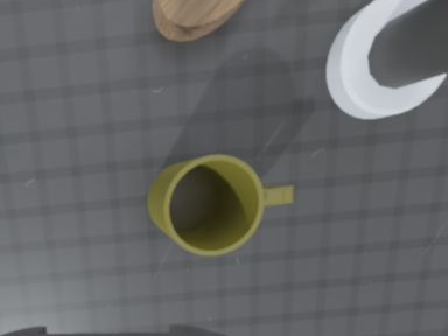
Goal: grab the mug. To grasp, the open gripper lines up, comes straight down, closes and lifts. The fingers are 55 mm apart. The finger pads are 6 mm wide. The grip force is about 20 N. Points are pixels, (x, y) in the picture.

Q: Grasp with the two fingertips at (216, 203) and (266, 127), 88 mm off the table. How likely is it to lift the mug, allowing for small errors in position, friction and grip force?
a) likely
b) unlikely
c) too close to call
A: c
